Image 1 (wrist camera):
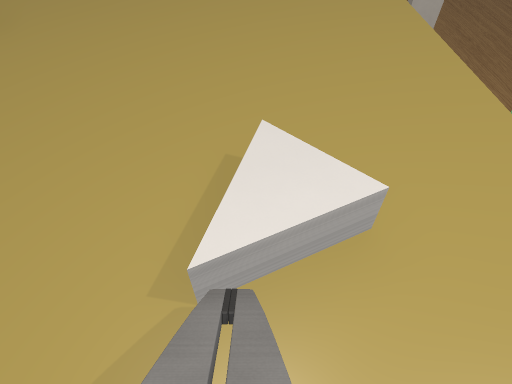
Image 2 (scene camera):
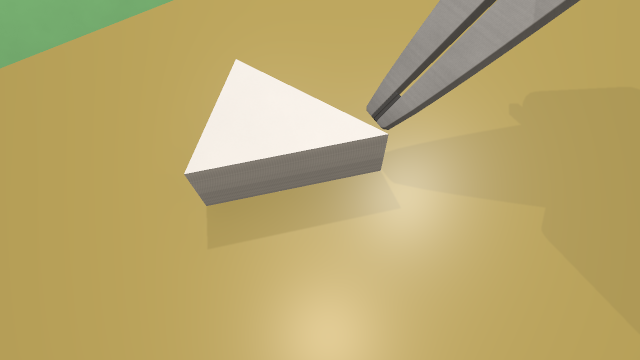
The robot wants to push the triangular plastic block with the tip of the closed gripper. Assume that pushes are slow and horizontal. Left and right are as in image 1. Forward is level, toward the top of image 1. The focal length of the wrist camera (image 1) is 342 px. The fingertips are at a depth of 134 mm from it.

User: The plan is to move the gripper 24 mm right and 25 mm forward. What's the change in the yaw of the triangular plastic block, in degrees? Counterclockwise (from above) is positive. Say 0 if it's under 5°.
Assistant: 0

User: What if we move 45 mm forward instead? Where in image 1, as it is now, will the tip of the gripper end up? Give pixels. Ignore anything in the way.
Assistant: (236, 203)
